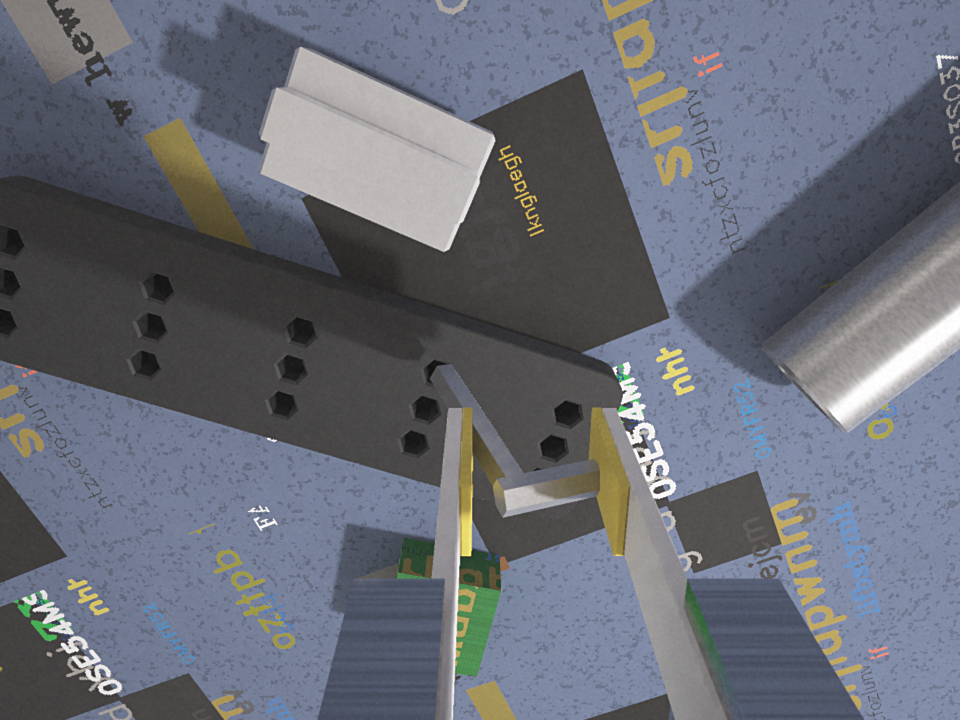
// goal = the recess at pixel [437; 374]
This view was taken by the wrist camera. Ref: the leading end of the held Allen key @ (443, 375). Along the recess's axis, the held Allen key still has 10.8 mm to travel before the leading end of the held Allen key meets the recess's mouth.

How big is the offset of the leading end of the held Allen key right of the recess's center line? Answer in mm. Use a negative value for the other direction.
2.0
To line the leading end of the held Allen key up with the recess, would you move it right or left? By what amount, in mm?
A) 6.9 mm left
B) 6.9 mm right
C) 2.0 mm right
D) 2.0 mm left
D
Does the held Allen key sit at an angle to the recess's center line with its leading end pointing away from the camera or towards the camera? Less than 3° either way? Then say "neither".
Towards
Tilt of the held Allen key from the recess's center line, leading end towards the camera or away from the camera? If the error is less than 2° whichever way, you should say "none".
Towards
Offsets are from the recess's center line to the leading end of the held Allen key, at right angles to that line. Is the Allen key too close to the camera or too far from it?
Too close
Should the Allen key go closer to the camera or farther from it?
Farther
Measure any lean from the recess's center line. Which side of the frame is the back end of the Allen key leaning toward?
Right
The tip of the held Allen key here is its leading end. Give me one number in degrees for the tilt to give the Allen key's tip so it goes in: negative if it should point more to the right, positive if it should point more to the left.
-20°
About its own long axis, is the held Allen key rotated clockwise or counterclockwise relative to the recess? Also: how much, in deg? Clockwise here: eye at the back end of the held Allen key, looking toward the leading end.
19° counterclockwise
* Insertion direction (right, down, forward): [0.00, -0.37, 0.93]
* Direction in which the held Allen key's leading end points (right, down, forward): [-0.34, -0.45, 0.83]
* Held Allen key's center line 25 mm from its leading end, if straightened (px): (439, 412)
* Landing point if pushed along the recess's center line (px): (445, 361)
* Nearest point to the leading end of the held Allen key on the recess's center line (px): (435, 388)
